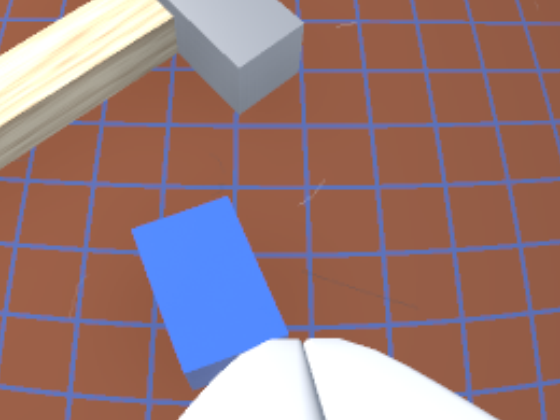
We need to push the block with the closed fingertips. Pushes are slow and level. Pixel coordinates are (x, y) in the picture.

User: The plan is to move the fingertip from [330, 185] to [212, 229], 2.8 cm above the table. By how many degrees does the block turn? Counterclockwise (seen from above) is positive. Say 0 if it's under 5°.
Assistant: 40
